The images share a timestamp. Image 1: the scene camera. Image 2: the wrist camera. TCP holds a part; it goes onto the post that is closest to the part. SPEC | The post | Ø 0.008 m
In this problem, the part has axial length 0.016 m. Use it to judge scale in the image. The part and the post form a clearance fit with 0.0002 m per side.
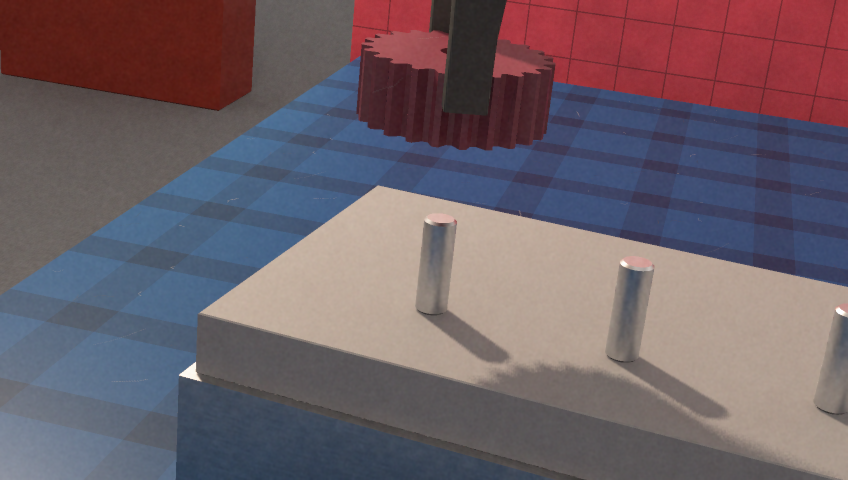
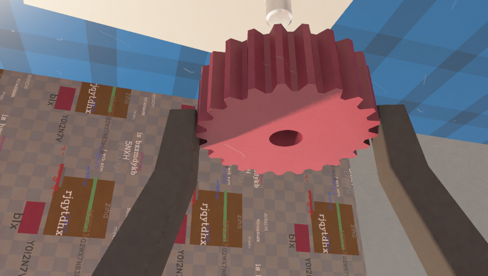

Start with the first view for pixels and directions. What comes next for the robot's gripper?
It's lined up and straight, so push it straight on.
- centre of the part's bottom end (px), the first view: (451, 121)
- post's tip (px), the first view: (440, 218)
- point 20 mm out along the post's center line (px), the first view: (449, 138)
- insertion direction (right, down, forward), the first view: [-0.10, 0.93, 0.36]
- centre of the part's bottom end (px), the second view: (282, 85)
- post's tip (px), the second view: (279, 20)
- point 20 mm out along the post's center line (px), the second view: (282, 72)
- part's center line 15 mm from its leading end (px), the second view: (285, 133)
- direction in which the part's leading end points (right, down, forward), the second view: [0.00, -0.87, 0.49]
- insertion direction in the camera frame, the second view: [0.00, -0.87, 0.49]
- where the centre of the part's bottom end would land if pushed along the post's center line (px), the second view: (278, 20)
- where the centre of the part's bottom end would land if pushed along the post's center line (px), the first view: (440, 217)
